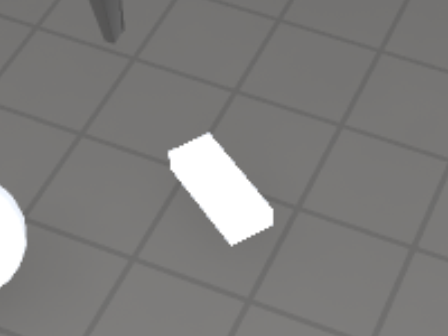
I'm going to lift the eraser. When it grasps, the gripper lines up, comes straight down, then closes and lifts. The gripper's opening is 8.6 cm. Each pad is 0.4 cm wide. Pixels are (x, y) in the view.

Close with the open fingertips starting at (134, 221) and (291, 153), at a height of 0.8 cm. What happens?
It's held firmly, and lifts cleanly.
